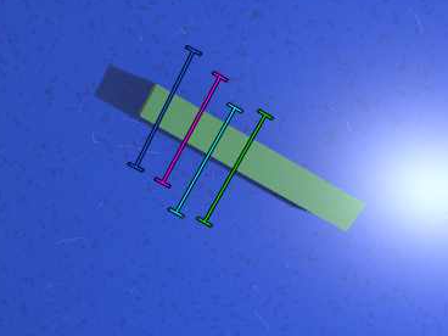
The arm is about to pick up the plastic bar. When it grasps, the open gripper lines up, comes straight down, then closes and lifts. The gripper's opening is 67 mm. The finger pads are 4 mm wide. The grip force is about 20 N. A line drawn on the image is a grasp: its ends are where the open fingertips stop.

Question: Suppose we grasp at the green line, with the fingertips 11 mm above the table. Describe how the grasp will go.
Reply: It's held firmly, and lifts cleanly.
